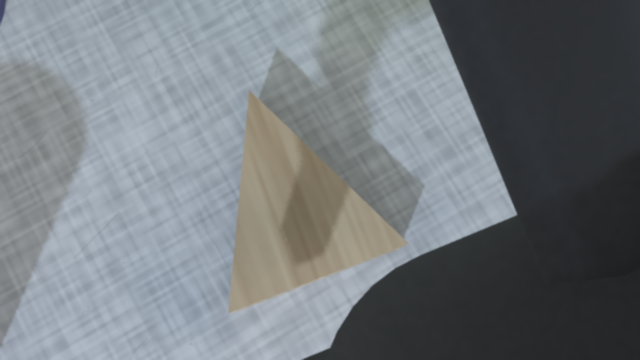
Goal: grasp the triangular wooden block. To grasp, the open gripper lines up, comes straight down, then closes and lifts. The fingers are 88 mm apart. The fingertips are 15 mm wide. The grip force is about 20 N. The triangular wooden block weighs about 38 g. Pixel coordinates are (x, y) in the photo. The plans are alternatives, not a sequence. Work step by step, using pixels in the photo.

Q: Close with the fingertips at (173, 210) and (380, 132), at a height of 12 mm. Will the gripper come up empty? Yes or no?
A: Way in: clear.
The fingers overlap it by 11 mm from their tips.
Width at the pads: 35 mm
Once gripped, the pads press on it about 25° from head-on.
Weight: about 38 g
Center of mass: (295, 216), 19 mm horizontally from the middle of where it's gripped
The pads can hold that.
Answer: No

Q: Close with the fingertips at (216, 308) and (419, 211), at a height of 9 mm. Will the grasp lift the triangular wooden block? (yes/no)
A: Way in: clear.
The fingers overlap it by 14 mm from their tips.
Width at the pads: 70 mm
Once gripped, the pads press on it about 10° from head-on.
Weight: about 38 g
Center of mass: (295, 216), 21 mm horizontally from the middle of where it's gripped
The pads can hold that.
Answer: yes
